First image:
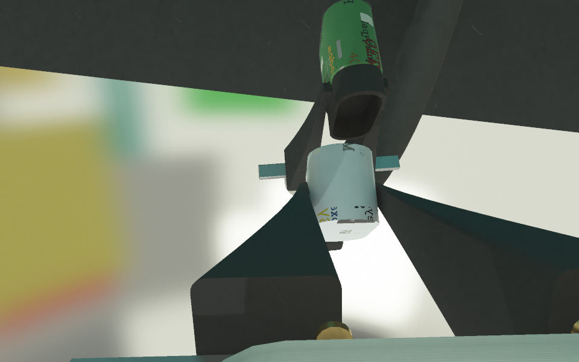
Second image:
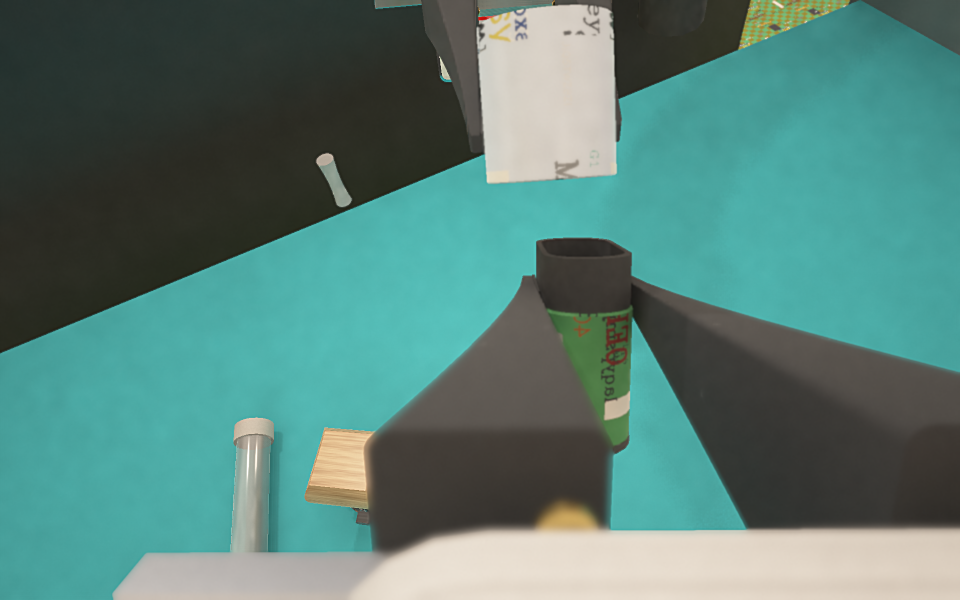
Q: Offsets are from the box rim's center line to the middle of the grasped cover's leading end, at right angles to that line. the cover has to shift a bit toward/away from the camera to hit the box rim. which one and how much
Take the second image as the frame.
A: away, 13 mm

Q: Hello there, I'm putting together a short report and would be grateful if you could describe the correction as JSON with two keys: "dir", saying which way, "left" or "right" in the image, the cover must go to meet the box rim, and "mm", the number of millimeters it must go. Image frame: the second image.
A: {"dir": "right", "mm": 9}

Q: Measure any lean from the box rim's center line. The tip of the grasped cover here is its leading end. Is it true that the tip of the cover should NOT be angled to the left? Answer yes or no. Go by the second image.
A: no

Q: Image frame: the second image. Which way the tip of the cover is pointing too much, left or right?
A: It points too much to the right.
